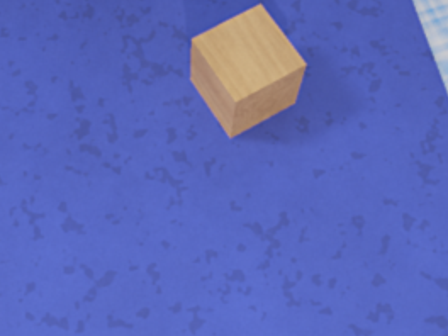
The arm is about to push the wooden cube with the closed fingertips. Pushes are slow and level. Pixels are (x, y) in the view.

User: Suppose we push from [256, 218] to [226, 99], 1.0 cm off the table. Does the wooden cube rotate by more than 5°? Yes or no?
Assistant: Yes
